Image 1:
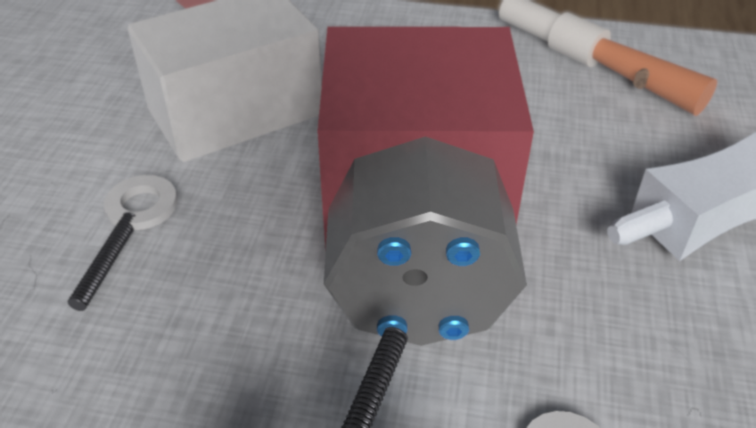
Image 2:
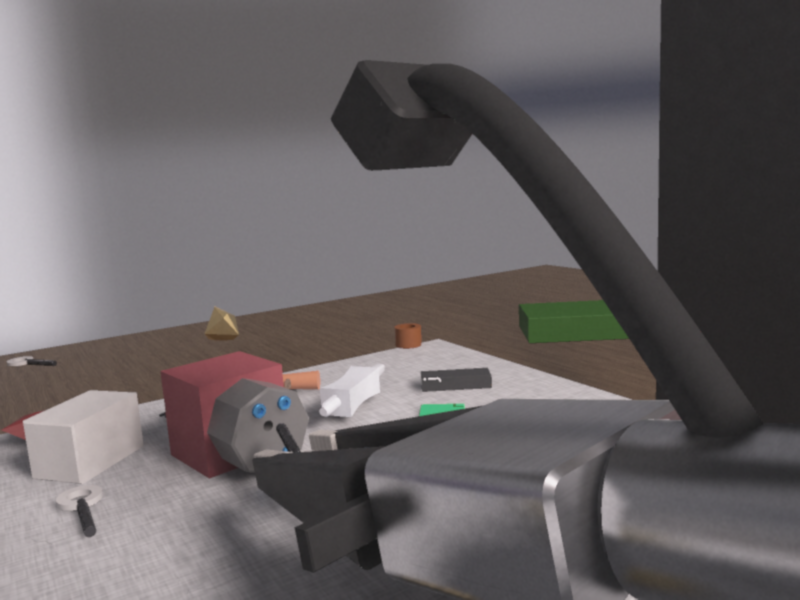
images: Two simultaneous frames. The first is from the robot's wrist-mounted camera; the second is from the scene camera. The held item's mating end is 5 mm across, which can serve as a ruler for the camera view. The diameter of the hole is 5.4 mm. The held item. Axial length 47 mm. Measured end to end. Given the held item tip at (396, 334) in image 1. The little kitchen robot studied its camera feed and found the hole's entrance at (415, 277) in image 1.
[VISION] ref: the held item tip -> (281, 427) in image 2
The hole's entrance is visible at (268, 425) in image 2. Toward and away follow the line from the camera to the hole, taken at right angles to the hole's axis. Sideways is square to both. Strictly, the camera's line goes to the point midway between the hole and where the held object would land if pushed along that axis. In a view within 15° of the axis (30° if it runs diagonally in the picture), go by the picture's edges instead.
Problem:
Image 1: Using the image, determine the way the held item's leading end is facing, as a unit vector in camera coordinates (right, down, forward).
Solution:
[0.36, -0.70, 0.62]
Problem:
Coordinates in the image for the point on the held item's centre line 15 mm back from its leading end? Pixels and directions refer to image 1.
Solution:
(367, 401)
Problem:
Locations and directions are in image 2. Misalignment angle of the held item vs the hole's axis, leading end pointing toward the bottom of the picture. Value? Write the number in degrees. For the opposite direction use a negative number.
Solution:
-15
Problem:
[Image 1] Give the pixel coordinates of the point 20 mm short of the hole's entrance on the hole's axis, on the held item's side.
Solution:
(418, 356)
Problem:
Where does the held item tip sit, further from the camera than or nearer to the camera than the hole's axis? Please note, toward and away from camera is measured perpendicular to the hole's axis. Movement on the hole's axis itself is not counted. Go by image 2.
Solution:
nearer
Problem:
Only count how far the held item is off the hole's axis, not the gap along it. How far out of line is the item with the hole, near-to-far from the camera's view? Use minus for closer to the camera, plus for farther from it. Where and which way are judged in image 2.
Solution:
-7 mm
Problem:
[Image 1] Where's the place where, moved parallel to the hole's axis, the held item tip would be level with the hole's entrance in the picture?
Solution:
(395, 261)
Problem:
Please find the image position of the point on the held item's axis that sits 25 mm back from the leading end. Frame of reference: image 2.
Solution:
(294, 451)
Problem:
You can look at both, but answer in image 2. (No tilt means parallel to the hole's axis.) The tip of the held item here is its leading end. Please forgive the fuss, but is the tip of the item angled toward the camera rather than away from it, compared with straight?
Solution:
No
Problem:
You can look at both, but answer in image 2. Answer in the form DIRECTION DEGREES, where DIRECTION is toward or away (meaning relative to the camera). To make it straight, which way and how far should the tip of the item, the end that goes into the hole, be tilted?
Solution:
toward 15
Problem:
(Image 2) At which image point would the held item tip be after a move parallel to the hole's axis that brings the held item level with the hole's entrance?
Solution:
(259, 418)
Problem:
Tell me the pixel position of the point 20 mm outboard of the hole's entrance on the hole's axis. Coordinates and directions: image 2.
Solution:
(291, 436)
